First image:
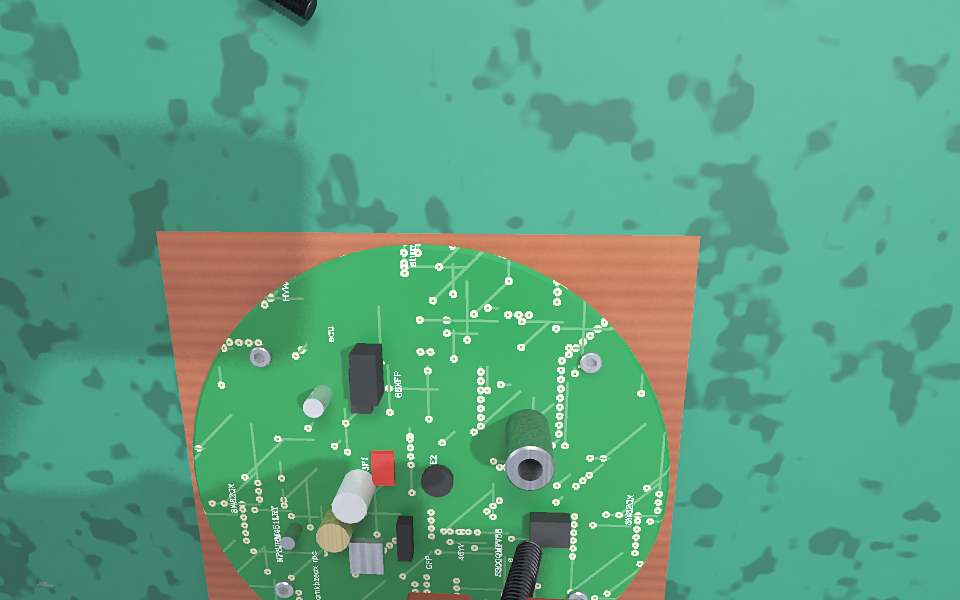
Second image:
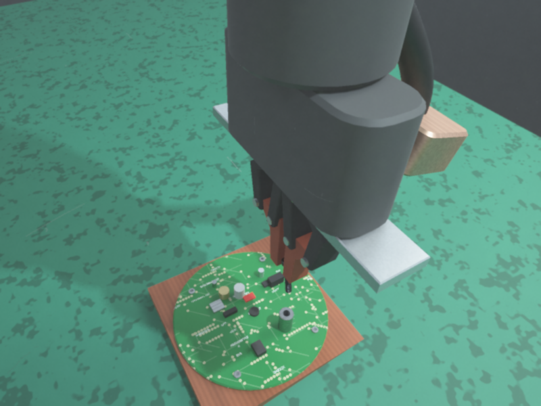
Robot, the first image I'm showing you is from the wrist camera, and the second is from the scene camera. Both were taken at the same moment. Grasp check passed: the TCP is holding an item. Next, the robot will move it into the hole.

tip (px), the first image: [529, 551]
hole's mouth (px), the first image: [530, 469]
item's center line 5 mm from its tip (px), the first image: [523, 574]
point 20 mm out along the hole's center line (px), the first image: [534, 541]
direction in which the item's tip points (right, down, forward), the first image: [0.25, -0.25, 0.93]
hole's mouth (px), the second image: [286, 313]
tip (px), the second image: [288, 290]
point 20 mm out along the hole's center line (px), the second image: [288, 294]
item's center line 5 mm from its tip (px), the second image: [288, 284]
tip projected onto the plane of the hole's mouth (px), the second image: [286, 312]
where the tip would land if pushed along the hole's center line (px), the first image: [525, 468]
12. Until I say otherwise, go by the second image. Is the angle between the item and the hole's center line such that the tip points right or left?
right
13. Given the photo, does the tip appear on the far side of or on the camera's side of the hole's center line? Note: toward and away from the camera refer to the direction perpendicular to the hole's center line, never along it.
far side
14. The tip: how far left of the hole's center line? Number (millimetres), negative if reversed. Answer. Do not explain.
0.3
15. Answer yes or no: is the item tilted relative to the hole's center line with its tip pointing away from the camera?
no
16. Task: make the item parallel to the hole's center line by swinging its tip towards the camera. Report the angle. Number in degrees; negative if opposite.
-9
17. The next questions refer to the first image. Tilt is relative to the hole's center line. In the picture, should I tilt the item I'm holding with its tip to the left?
Yes
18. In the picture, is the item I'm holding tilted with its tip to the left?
No
